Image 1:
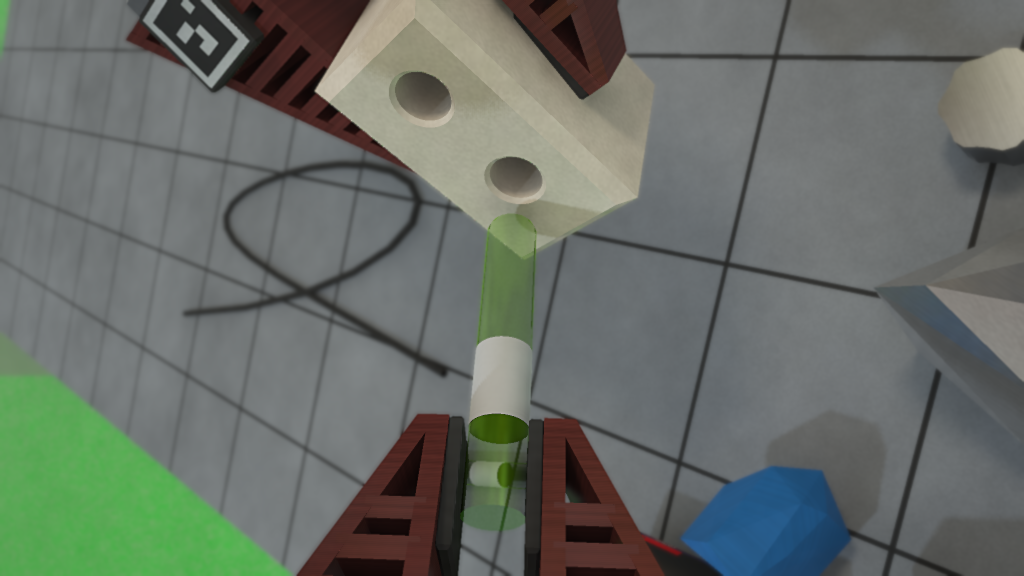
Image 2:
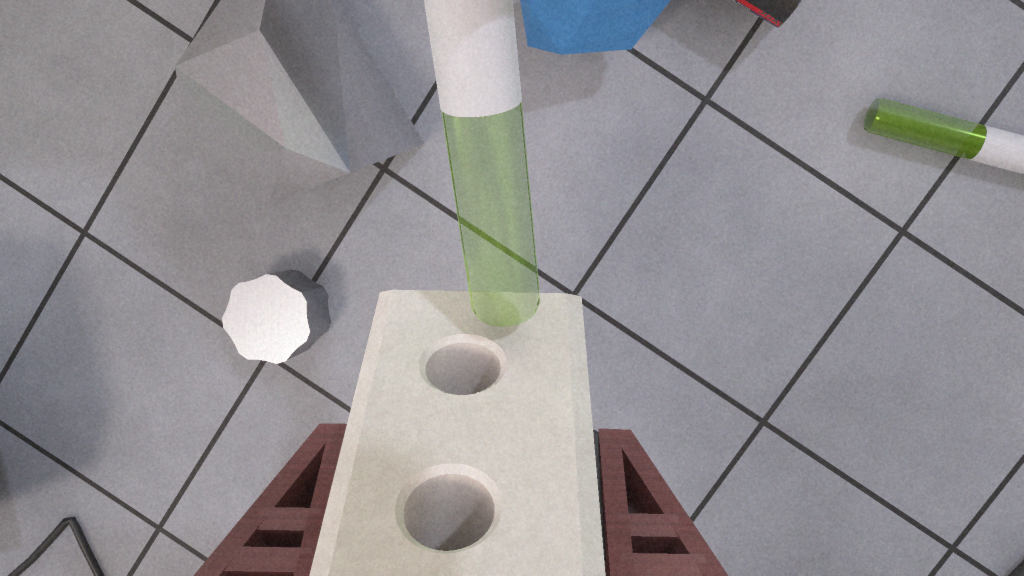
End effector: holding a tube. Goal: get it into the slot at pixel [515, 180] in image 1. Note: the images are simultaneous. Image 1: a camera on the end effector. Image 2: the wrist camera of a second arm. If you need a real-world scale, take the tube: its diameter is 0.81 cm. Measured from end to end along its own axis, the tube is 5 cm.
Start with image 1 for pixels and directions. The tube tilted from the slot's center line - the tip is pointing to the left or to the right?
left
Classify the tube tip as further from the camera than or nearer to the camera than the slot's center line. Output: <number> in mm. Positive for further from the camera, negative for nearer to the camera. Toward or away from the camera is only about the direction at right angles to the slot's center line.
6.8
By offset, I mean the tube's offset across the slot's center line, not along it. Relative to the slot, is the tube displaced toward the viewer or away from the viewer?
Away from the viewer
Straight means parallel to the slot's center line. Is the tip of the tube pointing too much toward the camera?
No
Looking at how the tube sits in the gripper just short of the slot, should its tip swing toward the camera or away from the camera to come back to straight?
Its tip should swing 2.2° toward the camera.
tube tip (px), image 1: (512, 229)
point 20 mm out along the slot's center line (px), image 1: (486, 273)
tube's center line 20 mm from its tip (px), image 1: (505, 326)
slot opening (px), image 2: (463, 363)
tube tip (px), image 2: (506, 309)
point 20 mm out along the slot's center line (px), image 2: (457, 216)
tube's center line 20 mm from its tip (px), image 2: (486, 148)
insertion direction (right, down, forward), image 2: [-0.02, 0.78, 0.62]
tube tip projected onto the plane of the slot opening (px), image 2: (506, 334)
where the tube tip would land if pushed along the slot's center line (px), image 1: (517, 212)
